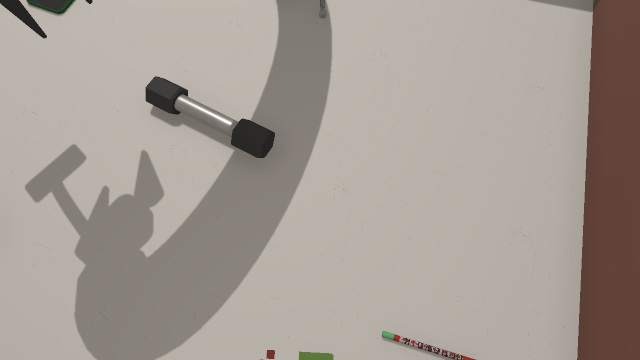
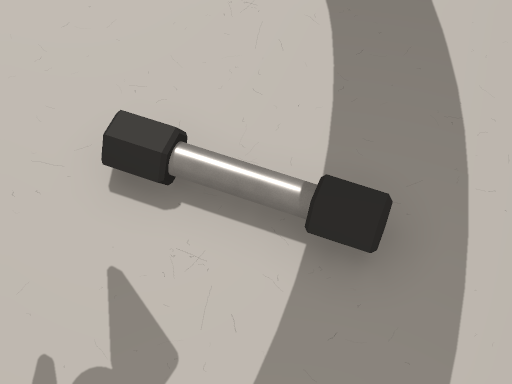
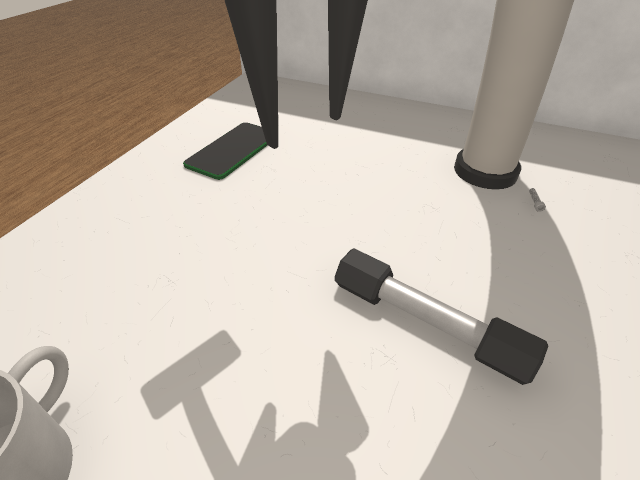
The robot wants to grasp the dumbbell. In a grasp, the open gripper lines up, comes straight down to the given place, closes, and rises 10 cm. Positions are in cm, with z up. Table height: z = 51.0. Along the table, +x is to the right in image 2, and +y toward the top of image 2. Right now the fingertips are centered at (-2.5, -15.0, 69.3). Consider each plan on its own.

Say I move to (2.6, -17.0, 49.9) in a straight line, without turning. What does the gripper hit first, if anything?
The dumbbell

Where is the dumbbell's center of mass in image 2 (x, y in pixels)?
(243, 180)

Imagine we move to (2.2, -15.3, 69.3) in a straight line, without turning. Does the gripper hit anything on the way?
No.

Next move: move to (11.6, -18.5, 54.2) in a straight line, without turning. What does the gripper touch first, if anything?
Nothing
